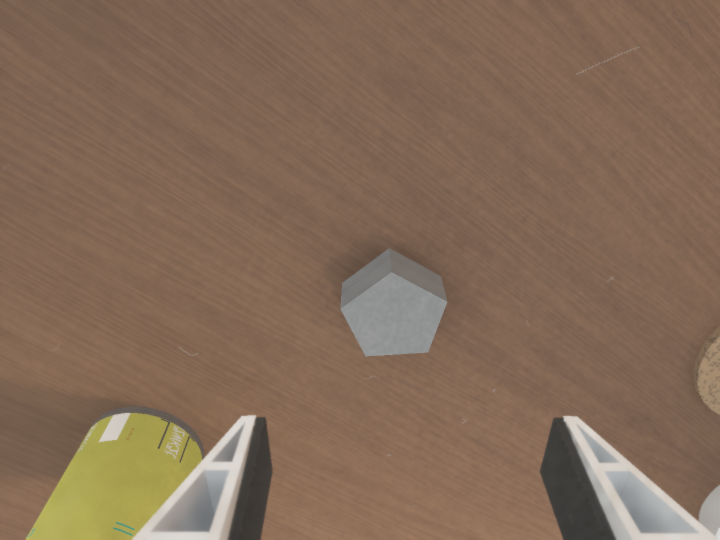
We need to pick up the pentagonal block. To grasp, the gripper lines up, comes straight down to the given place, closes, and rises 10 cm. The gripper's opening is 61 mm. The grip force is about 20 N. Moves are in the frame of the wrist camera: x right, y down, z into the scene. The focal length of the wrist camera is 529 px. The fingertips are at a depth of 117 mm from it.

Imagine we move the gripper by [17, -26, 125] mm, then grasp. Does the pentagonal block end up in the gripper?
No.

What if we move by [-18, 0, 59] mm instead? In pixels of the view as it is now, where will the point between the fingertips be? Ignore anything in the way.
[338, 385]

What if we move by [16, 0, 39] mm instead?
[448, 400]

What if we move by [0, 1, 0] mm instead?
[407, 449]

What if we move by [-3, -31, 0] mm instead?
[394, 303]

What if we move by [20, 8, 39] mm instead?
[463, 426]

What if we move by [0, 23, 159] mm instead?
[380, 388]

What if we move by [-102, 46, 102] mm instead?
[138, 473]
